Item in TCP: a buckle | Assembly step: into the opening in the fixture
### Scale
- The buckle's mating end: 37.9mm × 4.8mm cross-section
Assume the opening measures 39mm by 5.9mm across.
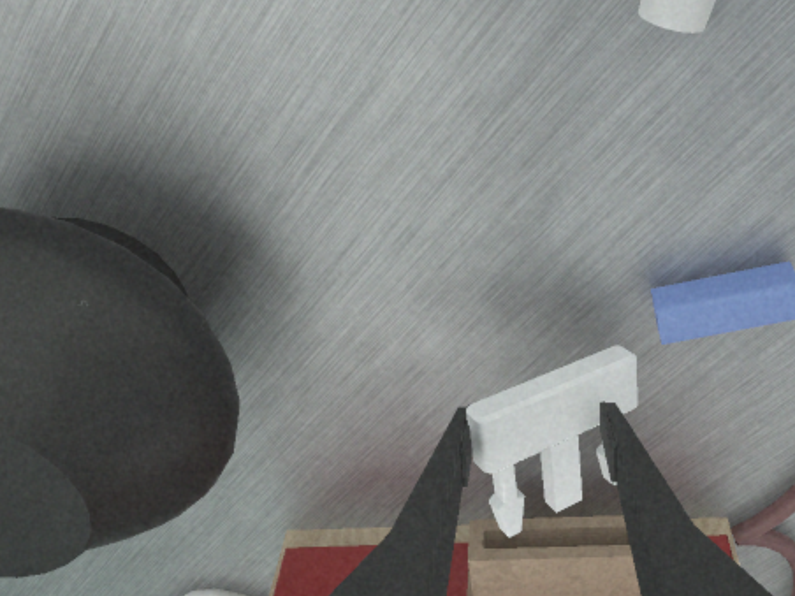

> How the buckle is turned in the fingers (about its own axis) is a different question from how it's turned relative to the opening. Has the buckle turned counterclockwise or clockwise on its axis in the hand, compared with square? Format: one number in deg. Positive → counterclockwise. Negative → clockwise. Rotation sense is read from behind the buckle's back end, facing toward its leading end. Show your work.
Across its leading end, its midline runs from (503, 531) to (619, 474)
Square in the fingers, that would run from (493, 507) to (634, 497)
So it's rolled about 32° counterclockwise
Final answer: 32
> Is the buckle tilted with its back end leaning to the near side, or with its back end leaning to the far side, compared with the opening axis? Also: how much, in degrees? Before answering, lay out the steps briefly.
Leading end at (563, 502)
30 mm back along its center line: (555, 398)
If it were straight, that would be at (563, 411)
The difference has a component of 14.2 px to the far side
At about 3.09 px/mm, that's 14.2 / 3.09 = 4.6 mm
Its back end leans asin(4.6 / 30) = 9° that way, so its leading end points to the near side
Final answer: Far side, 9 deg
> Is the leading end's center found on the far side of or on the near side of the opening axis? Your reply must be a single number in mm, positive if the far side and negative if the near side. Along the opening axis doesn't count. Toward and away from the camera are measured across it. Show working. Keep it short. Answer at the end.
Leading end at (563, 502), opening at (557, 537)
Gap along the axis ≈ 17.0 mm
Pushed straight in, it lands at (564, 546)
Its miss has a component of 8.8 px to the near side
Scale that way ≈ 3.17 px/mm
Offset = 8.8 / 3.17 = 2.8 mm
Final answer: -2.8
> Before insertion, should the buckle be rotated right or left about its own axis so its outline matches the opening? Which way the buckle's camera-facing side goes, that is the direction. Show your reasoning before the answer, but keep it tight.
Across its leading end, its midline runs from (503, 531) to (619, 474)
Matched to the opening, that would run from (493, 506) to (634, 497)
So it's rolled about 32° right
Final answer: Left
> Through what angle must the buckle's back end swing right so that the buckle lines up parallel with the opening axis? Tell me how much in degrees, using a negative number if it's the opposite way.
3
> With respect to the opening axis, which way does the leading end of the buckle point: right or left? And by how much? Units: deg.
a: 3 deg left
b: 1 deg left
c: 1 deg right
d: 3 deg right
d
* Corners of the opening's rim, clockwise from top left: (482, 530), (632, 526), (635, 544), (482, 549)
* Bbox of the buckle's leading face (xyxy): [498, 469, 625, 537]
